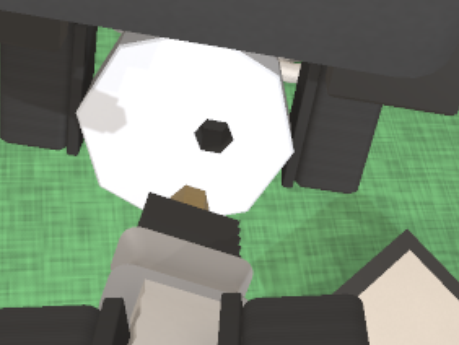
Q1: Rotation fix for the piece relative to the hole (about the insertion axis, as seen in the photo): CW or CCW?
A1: CCW

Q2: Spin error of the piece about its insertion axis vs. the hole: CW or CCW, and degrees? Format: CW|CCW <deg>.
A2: CW 9

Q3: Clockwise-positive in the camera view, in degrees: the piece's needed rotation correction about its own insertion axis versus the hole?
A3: -9°

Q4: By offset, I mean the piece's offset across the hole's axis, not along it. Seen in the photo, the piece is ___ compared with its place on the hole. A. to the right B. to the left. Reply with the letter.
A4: B

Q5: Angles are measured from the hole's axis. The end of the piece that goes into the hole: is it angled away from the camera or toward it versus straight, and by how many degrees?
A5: Away from the camera, 7°

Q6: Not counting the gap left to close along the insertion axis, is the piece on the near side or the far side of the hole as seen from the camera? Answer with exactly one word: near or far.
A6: far

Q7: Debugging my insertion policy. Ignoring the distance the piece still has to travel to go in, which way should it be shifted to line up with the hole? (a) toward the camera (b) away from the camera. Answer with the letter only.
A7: a

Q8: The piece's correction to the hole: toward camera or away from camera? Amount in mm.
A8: Toward camera, 0.8 mm.
